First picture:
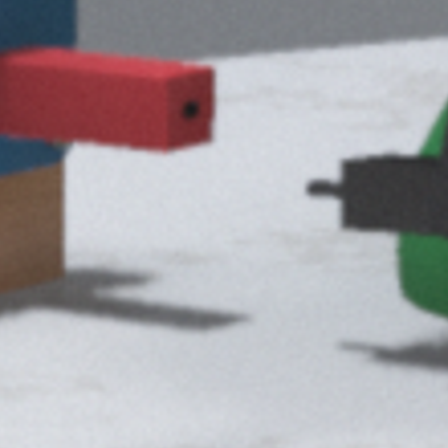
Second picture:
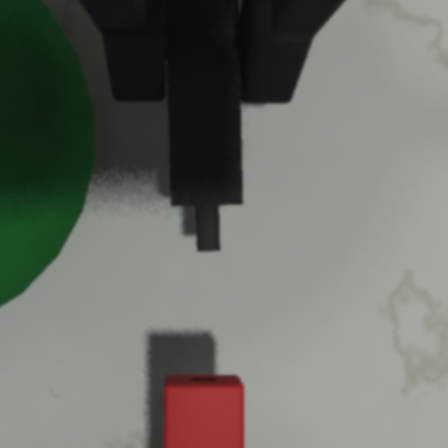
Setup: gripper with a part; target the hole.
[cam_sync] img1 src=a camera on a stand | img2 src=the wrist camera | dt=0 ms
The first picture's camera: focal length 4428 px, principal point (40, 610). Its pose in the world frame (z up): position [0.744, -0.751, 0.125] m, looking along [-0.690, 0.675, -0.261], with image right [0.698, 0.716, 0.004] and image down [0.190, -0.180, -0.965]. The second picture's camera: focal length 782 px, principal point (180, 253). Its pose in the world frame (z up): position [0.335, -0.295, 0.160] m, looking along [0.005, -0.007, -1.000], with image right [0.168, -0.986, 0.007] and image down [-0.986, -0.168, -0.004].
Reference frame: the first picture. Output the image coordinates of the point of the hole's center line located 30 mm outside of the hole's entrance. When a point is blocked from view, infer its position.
(372, 130)
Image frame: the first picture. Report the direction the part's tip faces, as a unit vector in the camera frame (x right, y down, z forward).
[-0.82, -0.11, 0.56]
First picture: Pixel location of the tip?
(312, 188)
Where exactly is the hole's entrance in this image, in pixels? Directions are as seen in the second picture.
(203, 379)
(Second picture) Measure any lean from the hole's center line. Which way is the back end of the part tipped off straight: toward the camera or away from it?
The back end is tipped toward the camera.
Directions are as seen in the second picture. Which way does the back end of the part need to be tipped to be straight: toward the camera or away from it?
The back end needs to be tipped away from the camera.
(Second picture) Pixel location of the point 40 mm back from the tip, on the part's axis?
(203, 22)
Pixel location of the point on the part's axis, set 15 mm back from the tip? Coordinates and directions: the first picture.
(407, 193)
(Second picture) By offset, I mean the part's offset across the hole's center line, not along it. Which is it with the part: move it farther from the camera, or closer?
Move it closer to the camera, 8.8 mm.
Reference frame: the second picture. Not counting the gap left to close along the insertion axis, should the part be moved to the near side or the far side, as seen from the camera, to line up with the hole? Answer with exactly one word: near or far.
near
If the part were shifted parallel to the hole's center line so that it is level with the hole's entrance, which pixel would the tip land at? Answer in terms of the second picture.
(208, 371)
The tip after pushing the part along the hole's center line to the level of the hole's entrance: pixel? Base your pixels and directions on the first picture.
(185, 172)
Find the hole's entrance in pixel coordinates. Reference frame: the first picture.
(191, 109)
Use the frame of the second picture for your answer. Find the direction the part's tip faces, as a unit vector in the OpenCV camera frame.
[0.03, 1.00, 0.04]
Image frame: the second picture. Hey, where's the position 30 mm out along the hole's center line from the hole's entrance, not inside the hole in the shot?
(203, 198)
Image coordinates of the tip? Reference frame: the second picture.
(208, 251)
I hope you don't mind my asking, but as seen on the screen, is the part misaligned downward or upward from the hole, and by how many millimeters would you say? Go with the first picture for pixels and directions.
Downward, 8.8 mm
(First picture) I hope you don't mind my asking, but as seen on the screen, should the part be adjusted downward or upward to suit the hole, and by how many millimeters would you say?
Upward, 8.8 mm
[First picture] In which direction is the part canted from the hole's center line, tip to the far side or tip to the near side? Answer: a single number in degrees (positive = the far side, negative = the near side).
-1.0
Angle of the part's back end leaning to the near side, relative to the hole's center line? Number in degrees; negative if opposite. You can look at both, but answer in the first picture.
-1.0
